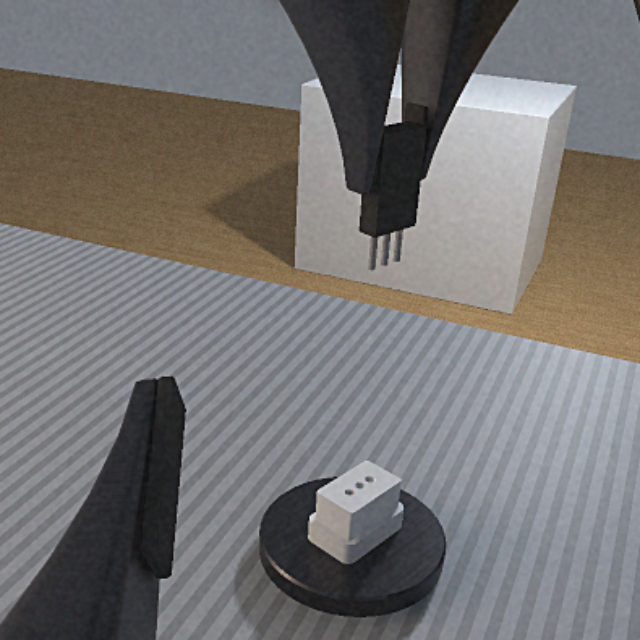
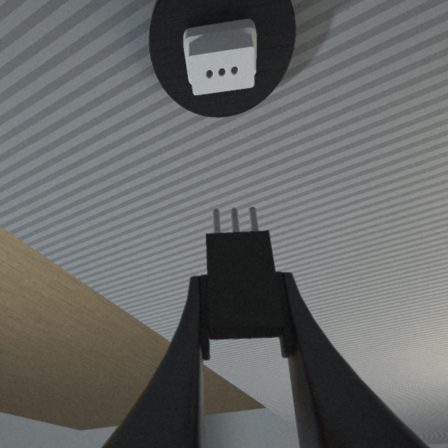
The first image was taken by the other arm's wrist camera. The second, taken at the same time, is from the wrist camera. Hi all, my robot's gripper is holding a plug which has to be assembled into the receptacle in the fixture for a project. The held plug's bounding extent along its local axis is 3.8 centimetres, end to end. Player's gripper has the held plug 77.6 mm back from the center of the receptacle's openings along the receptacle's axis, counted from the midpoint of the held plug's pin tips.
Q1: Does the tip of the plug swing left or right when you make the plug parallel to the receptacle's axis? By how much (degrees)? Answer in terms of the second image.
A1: right, 0.2°
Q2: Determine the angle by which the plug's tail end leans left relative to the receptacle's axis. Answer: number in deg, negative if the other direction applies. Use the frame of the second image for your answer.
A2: -0.2
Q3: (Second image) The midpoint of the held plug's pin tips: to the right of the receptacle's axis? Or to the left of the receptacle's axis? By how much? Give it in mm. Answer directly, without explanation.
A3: left, 0.2 mm
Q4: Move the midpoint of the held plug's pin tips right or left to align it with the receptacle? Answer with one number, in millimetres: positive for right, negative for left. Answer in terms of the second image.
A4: 0.2
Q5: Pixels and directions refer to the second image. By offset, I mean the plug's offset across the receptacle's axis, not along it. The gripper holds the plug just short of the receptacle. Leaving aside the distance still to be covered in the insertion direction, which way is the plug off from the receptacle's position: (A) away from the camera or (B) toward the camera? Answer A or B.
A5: B
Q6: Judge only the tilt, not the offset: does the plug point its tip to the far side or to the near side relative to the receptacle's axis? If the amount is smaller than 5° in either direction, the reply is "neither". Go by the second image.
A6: neither
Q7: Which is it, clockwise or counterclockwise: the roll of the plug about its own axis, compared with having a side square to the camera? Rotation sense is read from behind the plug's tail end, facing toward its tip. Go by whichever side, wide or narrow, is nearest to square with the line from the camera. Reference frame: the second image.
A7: clockwise
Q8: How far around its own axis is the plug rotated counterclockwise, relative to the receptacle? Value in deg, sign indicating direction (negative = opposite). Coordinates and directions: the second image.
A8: -4.0
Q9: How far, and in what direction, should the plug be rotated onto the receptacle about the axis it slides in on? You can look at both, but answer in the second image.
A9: 4.0 degrees counterclockwise
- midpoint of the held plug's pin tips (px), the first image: [384, 264]
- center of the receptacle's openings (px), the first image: [359, 485]
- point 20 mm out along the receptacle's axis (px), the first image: [364, 434]
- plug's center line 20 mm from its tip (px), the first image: [390, 194]
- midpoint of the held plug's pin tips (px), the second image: [234, 210]
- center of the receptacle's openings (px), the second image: [222, 72]
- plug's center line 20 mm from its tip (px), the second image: [239, 268]
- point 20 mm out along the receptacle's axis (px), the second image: [224, 99]
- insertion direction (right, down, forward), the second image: [-0.01, -0.84, 0.54]
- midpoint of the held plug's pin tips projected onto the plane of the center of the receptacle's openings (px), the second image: [221, 69]
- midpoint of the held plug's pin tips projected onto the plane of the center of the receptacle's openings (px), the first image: [362, 486]
